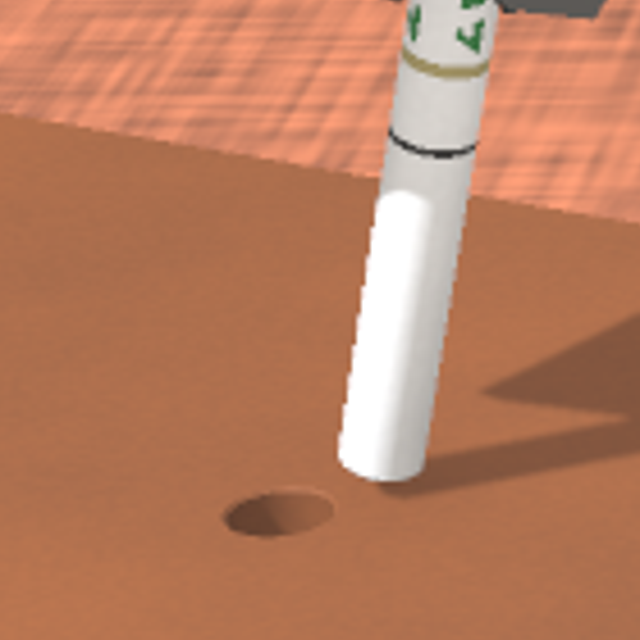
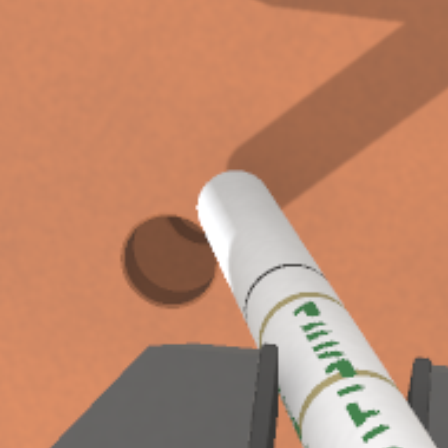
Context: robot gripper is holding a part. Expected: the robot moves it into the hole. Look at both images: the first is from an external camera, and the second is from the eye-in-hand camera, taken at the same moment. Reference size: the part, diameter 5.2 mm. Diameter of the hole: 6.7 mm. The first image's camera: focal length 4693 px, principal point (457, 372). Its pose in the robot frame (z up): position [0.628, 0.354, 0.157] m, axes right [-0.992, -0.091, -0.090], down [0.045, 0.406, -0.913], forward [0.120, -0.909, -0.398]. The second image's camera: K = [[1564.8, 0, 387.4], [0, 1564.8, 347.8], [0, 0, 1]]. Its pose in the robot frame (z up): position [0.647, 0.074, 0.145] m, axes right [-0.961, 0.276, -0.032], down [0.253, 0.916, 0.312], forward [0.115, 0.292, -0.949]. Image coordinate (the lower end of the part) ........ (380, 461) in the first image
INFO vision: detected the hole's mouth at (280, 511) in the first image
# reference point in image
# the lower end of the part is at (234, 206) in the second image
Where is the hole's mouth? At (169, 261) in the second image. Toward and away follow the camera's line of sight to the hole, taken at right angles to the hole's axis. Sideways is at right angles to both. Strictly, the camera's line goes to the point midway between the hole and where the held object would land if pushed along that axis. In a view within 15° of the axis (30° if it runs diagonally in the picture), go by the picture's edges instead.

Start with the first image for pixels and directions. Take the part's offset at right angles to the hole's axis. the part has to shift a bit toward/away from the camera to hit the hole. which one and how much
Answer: toward, 1.9 mm
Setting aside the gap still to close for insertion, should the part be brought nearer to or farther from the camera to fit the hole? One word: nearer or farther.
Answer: nearer
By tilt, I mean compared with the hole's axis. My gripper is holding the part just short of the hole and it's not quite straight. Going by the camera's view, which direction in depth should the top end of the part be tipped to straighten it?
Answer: Away from the camera
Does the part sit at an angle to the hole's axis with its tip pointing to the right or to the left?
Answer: left
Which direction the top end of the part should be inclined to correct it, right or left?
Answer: It should be inclined to the left.
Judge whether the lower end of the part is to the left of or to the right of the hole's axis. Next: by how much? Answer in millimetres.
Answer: right, 6.5 mm
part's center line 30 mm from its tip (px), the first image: (449, 31)
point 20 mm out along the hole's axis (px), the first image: (244, 211)
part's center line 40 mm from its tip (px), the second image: (352, 421)
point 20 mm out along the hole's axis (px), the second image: (115, 347)
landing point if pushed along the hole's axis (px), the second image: (237, 200)
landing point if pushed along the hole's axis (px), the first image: (383, 486)
